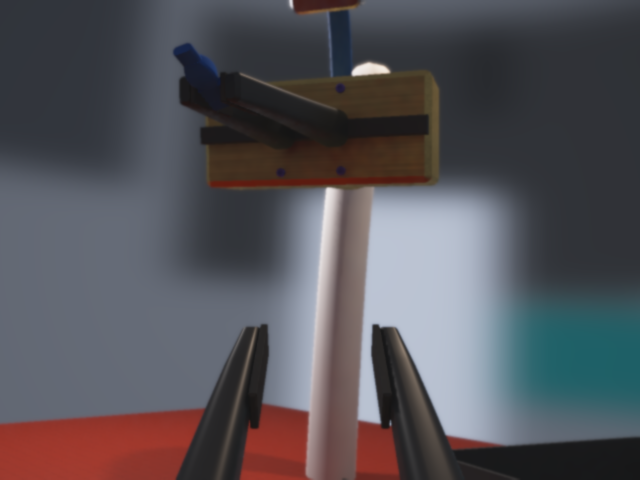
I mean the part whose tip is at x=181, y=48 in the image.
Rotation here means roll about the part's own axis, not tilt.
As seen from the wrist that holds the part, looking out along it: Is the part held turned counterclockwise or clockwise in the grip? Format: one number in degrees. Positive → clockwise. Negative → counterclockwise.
17
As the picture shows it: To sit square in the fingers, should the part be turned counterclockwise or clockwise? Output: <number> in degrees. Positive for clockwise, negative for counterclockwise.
17
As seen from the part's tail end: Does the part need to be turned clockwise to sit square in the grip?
No
